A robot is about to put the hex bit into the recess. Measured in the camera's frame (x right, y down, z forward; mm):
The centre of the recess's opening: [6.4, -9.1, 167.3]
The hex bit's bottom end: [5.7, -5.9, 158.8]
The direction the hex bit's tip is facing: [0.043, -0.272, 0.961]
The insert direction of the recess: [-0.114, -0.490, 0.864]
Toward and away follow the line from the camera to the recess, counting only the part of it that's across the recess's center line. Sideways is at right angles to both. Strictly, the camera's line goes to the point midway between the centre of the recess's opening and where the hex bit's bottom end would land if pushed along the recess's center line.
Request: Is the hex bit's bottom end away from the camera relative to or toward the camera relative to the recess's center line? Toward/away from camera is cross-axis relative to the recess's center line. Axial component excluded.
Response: Toward
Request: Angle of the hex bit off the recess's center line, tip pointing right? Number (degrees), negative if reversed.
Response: 4.4
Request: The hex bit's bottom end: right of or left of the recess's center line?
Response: Left
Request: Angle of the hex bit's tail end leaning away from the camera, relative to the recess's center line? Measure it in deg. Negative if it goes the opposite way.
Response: -15.8
